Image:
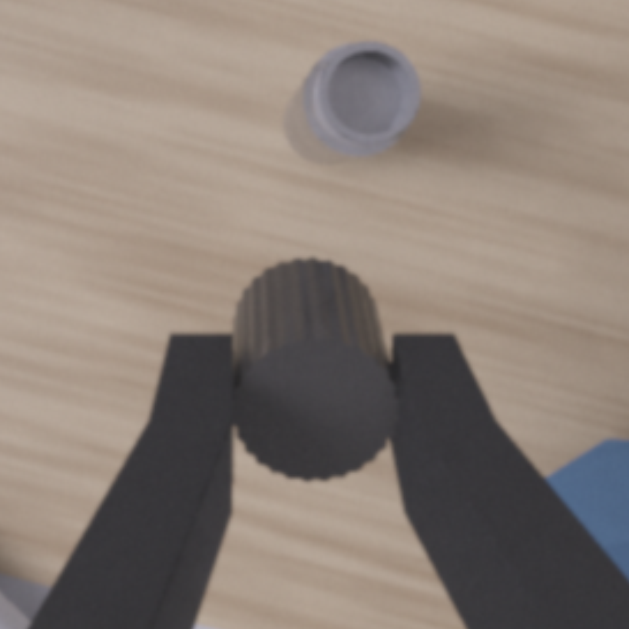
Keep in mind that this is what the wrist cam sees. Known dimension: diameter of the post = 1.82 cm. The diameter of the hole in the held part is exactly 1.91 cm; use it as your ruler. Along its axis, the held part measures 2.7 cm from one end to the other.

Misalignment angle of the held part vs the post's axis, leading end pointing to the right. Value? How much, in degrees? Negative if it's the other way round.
1

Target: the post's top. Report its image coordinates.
(369, 92)

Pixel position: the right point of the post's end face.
(421, 92)

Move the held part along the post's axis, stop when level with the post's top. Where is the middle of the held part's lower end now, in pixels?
(302, 316)

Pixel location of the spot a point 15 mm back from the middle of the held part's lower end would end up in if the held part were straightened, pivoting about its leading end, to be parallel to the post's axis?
(312, 334)

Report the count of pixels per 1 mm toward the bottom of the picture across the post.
5.7

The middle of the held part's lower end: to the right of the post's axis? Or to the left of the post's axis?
left

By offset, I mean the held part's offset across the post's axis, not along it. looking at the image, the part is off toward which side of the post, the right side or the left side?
the left side

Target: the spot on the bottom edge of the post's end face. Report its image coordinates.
(369, 143)

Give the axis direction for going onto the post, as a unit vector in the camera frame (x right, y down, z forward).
[-0.01, 0.00, 1.00]

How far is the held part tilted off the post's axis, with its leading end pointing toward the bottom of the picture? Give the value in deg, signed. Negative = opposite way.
-21

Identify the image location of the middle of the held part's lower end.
(306, 323)

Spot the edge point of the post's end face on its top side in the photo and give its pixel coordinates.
(369, 40)

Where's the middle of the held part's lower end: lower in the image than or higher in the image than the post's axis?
lower

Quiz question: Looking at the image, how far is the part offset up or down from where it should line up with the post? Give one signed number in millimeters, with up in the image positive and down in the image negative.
-40 mm

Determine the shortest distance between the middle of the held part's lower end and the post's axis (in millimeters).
41

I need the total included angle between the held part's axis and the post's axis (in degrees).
21
